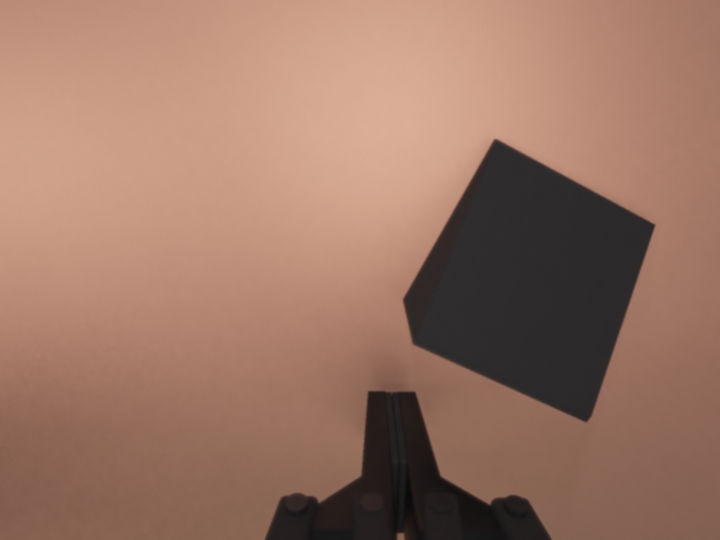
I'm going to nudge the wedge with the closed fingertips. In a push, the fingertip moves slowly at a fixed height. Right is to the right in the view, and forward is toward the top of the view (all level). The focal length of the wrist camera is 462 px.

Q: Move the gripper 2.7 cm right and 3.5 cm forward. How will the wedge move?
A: It slides along with almost no turn.
